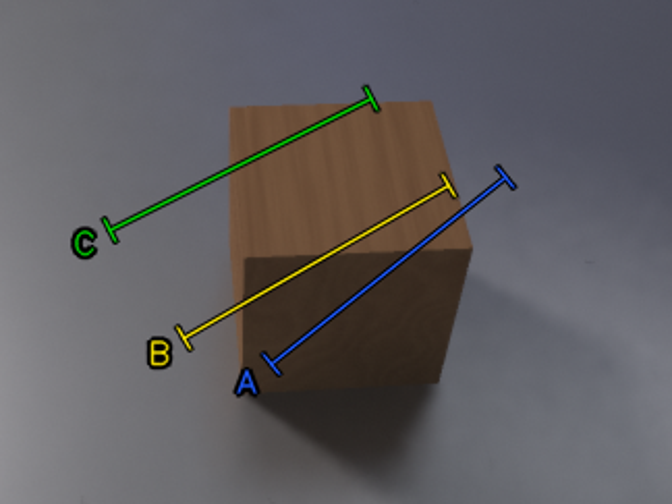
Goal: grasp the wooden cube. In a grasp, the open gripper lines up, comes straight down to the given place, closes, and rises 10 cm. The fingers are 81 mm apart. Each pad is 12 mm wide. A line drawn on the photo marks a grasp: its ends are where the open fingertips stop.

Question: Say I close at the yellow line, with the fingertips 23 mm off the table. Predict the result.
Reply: It's held firmly, and lifts cleanly.
